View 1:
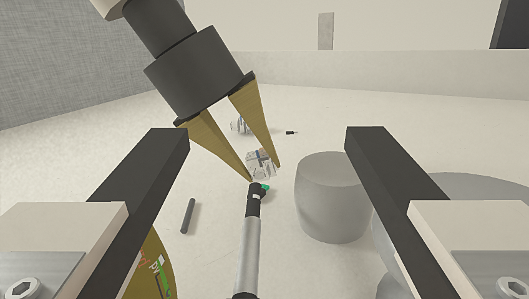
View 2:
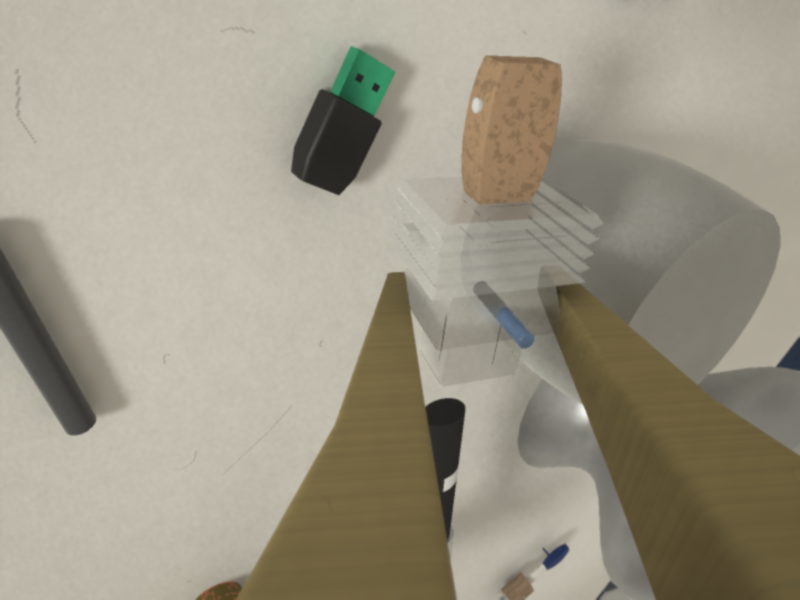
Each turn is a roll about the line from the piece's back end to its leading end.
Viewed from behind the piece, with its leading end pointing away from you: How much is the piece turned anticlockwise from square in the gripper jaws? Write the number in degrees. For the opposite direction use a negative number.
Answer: 16

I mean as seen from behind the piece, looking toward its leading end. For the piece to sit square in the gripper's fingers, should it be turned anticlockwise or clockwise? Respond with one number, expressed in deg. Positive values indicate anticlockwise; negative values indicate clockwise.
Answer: -16

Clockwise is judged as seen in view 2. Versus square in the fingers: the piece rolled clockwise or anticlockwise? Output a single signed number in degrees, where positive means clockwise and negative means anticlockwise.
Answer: -16

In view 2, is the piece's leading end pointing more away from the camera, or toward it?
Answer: Away

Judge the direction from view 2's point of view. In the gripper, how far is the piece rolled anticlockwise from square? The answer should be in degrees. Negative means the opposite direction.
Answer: 16
